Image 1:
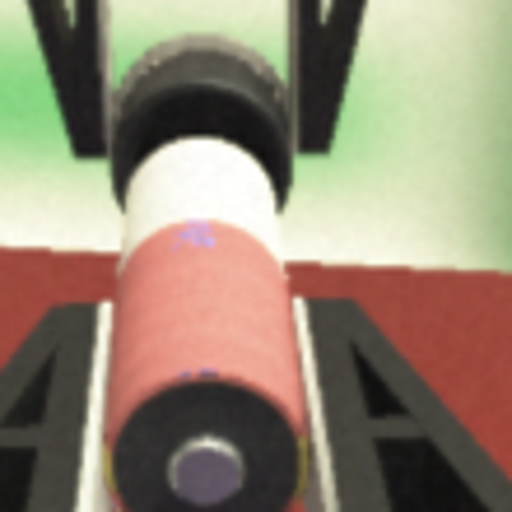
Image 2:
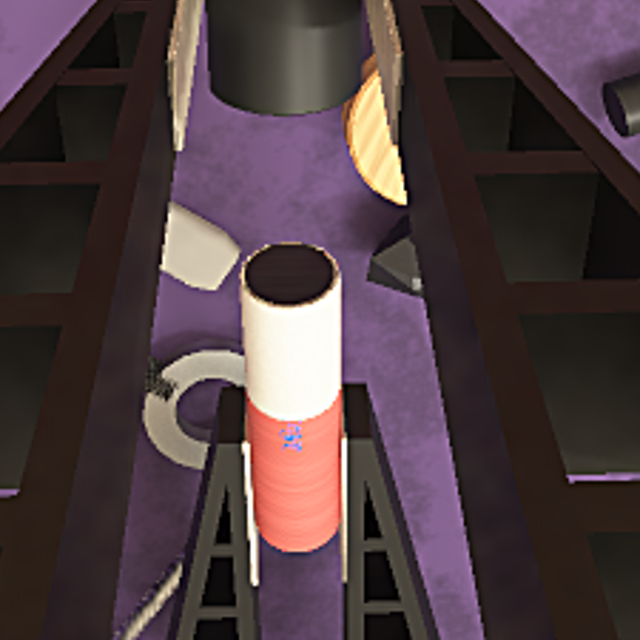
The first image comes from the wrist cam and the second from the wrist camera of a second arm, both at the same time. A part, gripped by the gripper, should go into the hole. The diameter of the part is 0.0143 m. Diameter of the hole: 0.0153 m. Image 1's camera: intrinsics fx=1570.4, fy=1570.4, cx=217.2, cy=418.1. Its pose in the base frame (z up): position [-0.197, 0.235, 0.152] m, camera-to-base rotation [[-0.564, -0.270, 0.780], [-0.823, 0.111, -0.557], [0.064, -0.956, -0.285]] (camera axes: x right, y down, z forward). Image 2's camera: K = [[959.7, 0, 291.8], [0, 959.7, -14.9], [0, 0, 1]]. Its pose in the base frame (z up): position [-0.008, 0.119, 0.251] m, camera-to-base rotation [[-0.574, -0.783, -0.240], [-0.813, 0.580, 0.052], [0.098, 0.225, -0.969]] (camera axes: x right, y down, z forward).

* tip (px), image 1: [199, 210]
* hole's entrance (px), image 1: [201, 172]
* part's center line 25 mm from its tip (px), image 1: [202, 316]
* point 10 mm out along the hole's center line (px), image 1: [201, 193]
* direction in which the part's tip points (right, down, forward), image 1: [-0.02, -0.46, 0.89]
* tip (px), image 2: [289, 272]
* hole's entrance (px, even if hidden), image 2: [285, 83]
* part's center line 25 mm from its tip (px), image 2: [293, 400]
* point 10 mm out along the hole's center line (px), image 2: [286, 148]
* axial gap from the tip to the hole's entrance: 28 mm
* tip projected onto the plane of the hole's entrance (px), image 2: [285, 92]
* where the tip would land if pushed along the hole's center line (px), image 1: [200, 147]
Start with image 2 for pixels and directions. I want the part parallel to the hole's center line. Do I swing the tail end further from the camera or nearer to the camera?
nearer
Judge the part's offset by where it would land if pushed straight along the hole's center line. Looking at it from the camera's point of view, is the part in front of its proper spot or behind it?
front
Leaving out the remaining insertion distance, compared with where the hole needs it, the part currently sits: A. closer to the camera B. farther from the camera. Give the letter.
A
